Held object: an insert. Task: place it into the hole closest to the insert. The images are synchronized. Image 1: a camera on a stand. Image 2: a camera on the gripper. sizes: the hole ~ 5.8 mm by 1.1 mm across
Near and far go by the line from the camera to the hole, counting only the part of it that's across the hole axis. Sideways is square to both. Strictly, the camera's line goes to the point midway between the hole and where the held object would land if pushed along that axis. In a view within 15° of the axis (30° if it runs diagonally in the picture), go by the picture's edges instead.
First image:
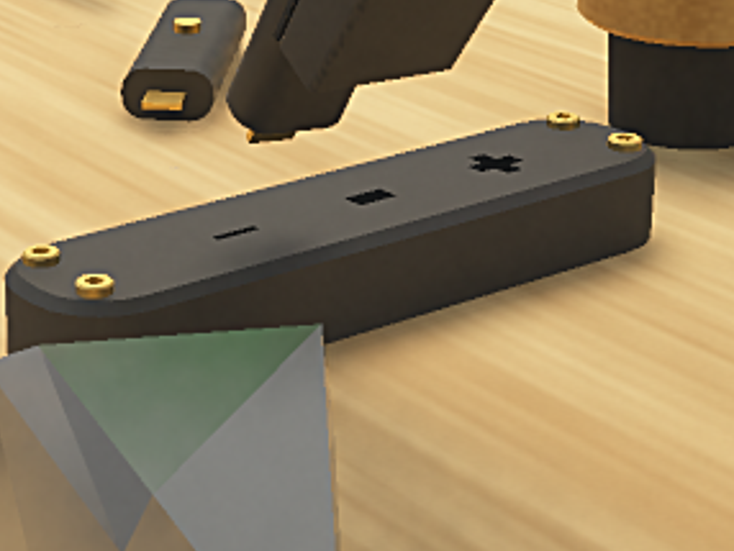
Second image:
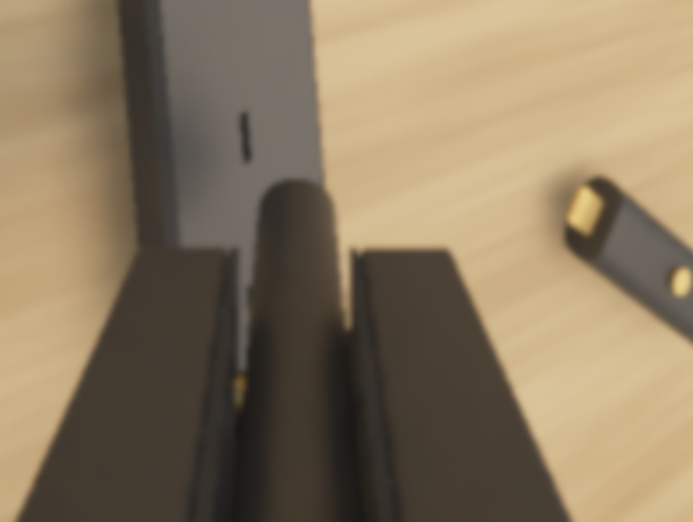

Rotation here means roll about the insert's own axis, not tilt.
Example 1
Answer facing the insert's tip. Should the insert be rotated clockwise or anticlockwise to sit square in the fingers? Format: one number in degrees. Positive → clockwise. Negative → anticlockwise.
5
